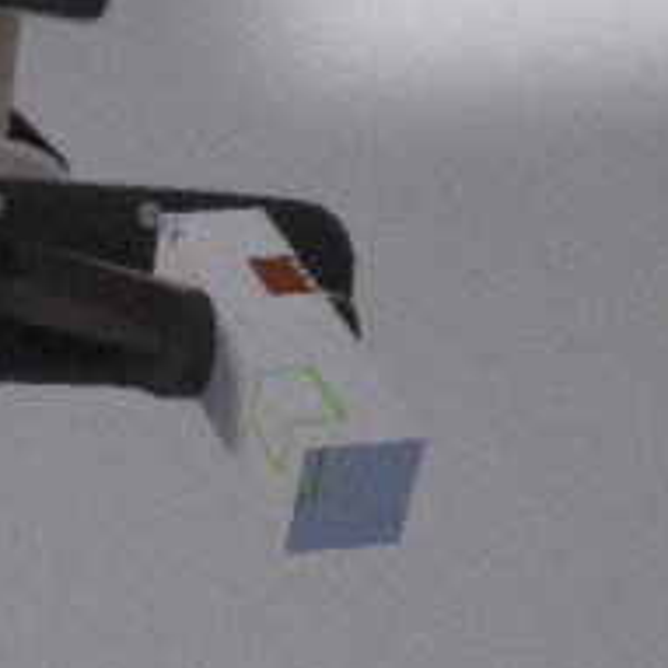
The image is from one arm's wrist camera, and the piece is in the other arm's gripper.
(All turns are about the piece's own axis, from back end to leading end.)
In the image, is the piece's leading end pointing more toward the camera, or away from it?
Toward
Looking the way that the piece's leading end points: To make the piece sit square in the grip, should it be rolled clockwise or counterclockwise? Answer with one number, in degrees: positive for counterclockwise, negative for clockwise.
7
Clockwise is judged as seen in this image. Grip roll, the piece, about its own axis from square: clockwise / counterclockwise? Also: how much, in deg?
Counterclockwise, 7 deg
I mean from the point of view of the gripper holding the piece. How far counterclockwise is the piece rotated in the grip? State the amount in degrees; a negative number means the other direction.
-7
